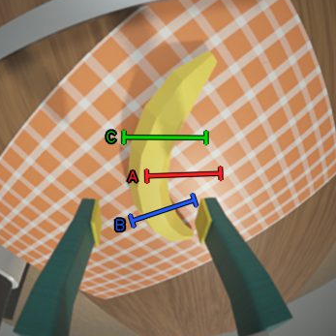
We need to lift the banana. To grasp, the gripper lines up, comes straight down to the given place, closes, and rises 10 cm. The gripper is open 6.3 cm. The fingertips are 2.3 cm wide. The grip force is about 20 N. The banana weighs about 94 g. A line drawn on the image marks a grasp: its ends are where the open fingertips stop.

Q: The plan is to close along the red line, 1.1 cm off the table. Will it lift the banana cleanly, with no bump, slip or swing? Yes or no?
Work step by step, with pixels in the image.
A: Open fingertips: (146, 176) and (220, 173)
Way in: a finger hits the banana at (147, 187).
Answer: No
